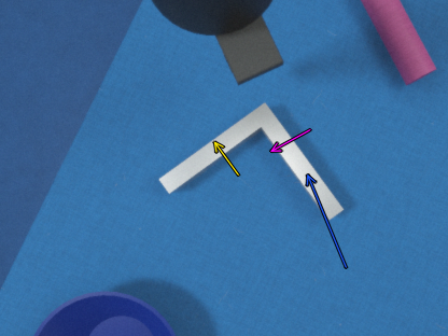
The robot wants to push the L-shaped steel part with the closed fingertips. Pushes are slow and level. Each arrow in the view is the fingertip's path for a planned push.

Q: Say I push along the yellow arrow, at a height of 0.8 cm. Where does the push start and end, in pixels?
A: From (238, 175) to (214, 142)

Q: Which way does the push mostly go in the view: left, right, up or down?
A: up

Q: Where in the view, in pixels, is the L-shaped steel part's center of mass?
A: (257, 158)

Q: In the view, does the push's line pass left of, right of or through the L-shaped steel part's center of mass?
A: Left of it

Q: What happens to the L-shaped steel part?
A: It slides, and turns clockwise by about 15° (seen from above).
